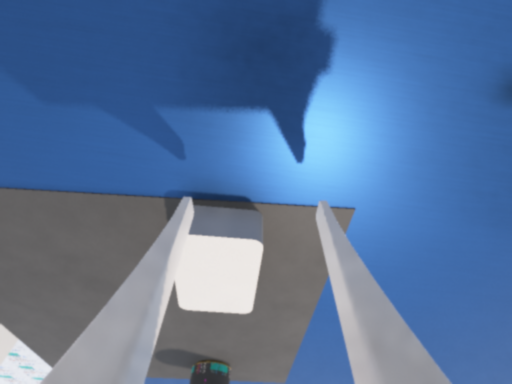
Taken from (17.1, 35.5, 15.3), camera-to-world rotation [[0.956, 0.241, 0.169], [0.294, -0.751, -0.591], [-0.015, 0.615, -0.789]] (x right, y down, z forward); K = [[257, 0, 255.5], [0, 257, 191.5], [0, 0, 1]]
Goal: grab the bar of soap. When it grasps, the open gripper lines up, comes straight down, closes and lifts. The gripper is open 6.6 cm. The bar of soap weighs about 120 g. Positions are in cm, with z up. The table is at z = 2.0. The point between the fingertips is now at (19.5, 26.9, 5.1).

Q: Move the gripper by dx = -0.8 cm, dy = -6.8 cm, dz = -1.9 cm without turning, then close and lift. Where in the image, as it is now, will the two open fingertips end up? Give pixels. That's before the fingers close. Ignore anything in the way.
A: (173, 251) and (262, 254)

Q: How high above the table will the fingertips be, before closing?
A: 1.2 cm

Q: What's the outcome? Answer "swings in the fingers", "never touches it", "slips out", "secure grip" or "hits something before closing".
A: secure grip
